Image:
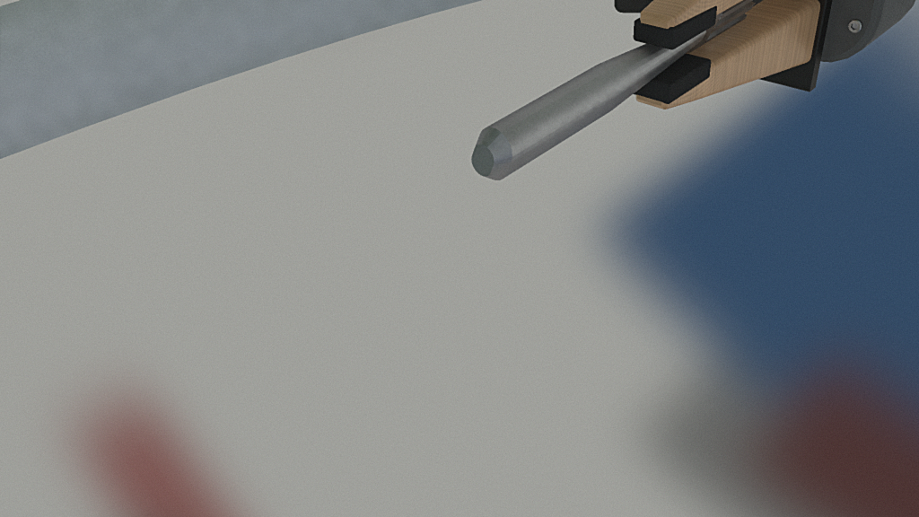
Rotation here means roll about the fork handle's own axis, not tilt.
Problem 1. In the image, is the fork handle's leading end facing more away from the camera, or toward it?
toward

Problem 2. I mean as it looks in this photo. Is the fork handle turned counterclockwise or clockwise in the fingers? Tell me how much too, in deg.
24° clockwise

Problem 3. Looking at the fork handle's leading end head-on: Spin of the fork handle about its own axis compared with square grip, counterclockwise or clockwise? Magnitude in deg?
24° clockwise
